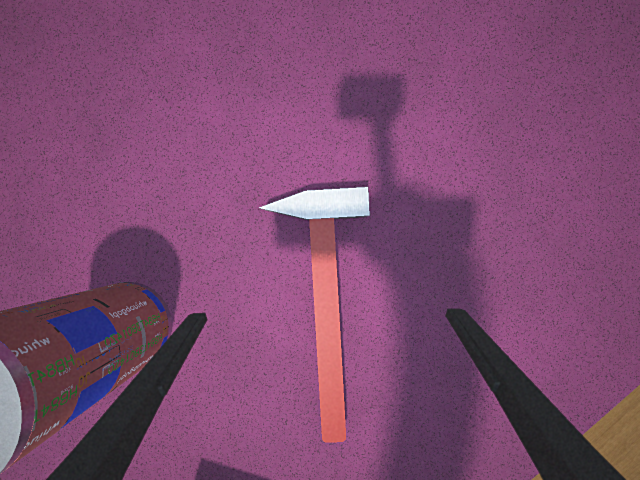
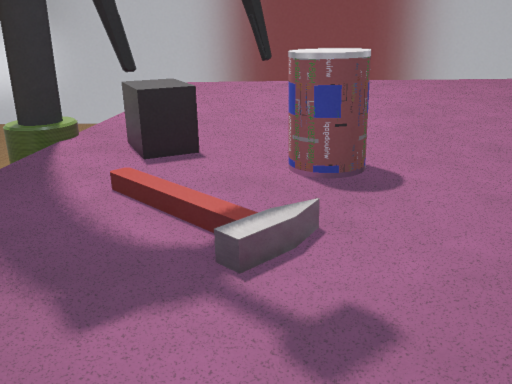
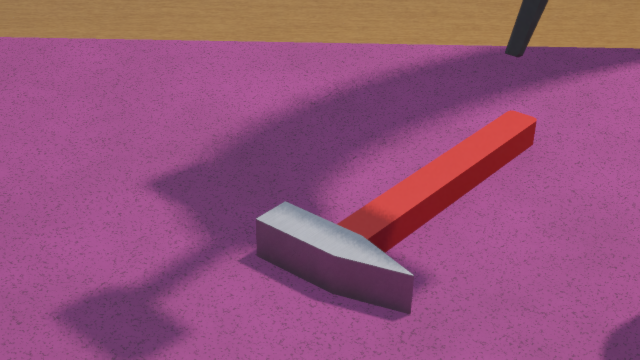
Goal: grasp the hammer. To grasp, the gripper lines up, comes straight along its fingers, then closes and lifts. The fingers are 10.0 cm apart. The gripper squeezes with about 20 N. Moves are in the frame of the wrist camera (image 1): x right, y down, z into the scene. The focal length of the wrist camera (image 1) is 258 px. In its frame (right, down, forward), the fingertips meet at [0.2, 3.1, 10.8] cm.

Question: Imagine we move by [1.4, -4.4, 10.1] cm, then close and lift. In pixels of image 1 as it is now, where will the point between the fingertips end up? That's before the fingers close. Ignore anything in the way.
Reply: [340, 223]

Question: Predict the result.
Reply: It's held firmly, and lifts cleanly.

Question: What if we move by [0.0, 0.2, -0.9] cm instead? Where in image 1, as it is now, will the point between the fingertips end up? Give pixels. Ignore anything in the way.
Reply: [326, 326]

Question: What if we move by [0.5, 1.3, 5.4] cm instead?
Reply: [331, 309]
